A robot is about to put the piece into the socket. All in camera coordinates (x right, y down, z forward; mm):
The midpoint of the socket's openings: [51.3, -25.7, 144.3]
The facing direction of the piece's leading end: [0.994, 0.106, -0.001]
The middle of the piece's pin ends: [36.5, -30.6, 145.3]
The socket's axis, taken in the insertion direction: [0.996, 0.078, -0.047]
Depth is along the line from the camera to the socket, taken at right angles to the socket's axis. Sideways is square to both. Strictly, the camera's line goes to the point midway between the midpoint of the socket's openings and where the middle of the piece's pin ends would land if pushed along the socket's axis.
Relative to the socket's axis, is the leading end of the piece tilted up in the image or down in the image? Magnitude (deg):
Down, 2°
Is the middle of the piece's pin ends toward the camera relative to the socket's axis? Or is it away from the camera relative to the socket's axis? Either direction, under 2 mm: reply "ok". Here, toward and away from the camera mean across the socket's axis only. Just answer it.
ok
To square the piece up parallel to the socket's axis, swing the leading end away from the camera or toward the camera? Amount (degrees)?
Toward, 2°
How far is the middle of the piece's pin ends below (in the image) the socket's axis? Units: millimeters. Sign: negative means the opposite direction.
-3.5
